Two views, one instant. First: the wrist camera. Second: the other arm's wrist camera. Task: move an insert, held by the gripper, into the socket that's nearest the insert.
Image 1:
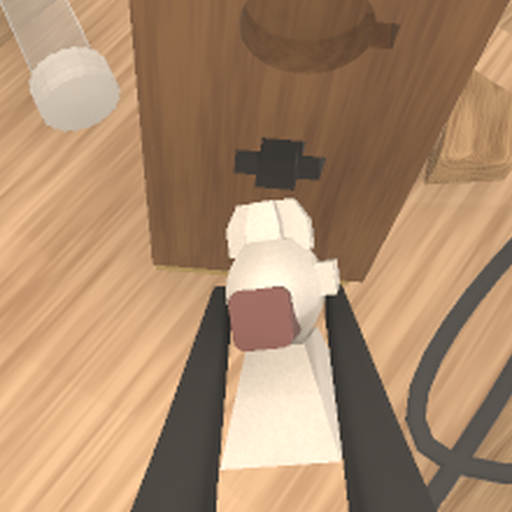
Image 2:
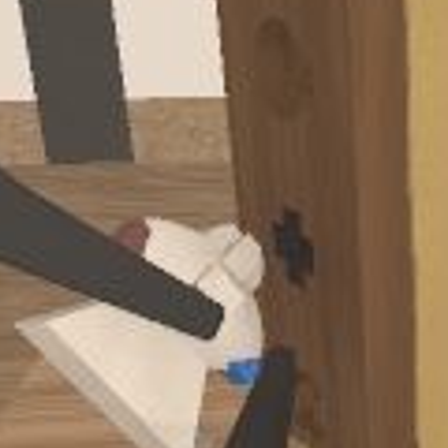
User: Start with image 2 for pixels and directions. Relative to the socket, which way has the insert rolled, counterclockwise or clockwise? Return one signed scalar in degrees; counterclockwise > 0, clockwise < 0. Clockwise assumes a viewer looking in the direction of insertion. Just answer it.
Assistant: 17.3
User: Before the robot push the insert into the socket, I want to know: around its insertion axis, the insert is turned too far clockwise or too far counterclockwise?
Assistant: Too far counterclockwise
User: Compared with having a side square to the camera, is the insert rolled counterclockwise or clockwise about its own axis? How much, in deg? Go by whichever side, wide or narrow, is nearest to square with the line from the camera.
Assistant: Clockwise, 16.7 degrees
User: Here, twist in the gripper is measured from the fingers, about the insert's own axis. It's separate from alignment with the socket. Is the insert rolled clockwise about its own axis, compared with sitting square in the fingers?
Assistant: No
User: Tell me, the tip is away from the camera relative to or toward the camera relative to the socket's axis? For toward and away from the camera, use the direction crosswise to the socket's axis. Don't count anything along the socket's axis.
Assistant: Away
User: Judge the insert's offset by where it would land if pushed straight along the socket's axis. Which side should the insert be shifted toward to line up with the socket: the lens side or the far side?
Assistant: the lens side
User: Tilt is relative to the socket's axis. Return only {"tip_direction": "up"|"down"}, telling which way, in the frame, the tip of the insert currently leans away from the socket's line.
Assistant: {"tip_direction": "up"}
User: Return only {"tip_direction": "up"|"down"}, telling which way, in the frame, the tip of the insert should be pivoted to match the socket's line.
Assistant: {"tip_direction": "down"}
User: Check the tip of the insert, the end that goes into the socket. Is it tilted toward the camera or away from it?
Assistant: Away from it
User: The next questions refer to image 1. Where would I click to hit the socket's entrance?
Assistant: (278, 165)
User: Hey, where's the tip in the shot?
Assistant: (266, 202)
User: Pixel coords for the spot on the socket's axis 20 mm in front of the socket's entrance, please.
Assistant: (275, 239)
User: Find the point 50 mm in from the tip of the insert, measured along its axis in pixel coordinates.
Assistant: (294, 418)
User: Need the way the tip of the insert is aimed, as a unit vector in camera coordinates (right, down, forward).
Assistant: [-0.13, -0.99, -0.06]
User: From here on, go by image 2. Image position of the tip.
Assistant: (243, 243)
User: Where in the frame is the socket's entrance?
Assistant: (293, 247)
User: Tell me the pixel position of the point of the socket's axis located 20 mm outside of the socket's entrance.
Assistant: (223, 265)
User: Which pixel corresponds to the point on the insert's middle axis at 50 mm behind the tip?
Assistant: (109, 385)
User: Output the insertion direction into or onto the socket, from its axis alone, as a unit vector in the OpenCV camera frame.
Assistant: [0.84, -0.26, 0.48]
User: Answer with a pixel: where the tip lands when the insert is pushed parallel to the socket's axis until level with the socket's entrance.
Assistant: (286, 232)
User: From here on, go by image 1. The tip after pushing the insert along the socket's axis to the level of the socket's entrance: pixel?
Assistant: (268, 156)
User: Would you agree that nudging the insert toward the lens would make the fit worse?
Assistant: Yes
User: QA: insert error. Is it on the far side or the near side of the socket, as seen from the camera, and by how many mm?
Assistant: Near side, 3.6 mm
